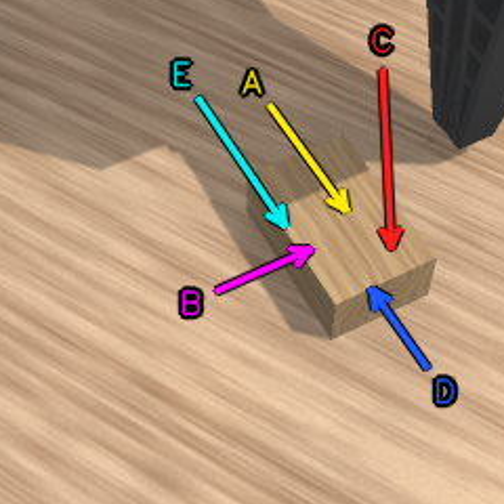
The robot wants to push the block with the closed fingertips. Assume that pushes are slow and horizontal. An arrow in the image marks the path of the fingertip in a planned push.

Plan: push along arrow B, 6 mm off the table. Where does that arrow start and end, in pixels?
From (217, 290) to (309, 249)

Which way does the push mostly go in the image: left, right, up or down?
right

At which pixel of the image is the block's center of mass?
(337, 234)

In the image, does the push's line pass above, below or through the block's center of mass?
Through it

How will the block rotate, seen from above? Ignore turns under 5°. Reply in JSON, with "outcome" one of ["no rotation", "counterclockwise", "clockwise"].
{"outcome": "no rotation"}
